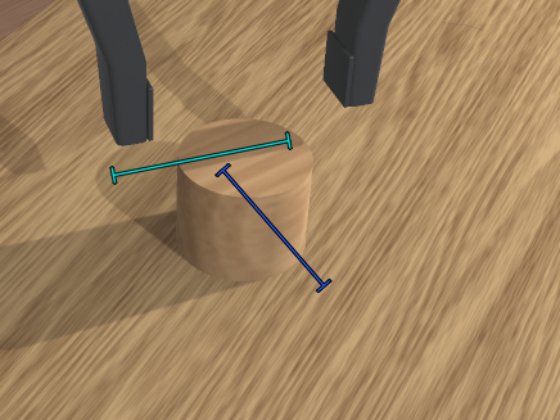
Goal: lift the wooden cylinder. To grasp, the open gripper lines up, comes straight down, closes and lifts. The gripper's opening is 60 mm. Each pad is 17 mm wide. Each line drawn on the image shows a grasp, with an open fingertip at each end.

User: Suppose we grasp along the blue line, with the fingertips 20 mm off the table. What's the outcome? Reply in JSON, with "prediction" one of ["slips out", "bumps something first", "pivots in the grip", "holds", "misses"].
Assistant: {"prediction": "bumps something first"}
